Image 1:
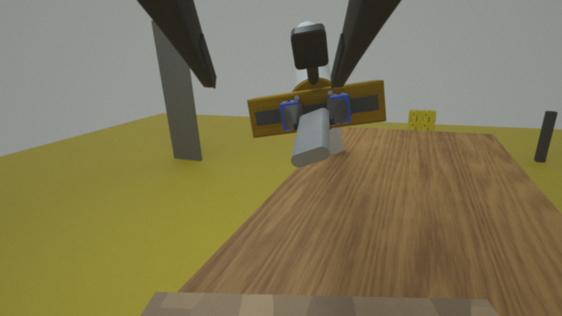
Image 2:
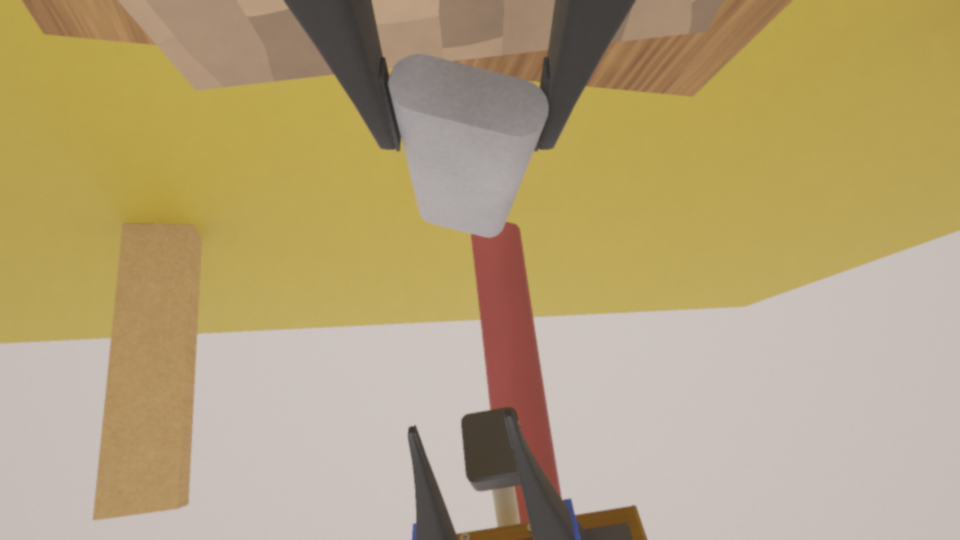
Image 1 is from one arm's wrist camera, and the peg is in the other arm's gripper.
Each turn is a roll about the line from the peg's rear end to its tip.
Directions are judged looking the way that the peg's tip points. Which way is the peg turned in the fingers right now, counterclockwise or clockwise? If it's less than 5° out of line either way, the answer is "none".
clockwise
